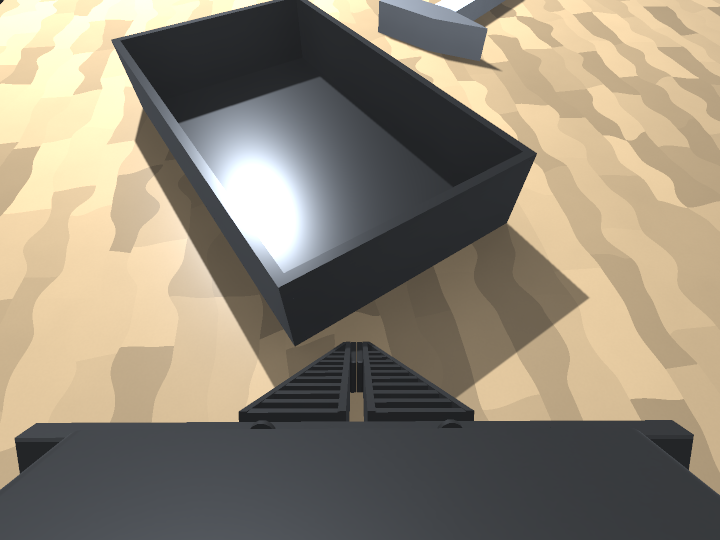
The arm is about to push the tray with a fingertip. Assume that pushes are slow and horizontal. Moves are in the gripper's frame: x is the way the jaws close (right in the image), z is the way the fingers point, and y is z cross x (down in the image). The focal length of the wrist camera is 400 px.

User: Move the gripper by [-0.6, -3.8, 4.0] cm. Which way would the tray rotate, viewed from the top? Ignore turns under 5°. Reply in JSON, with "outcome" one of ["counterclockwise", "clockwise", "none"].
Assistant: {"outcome": "none"}
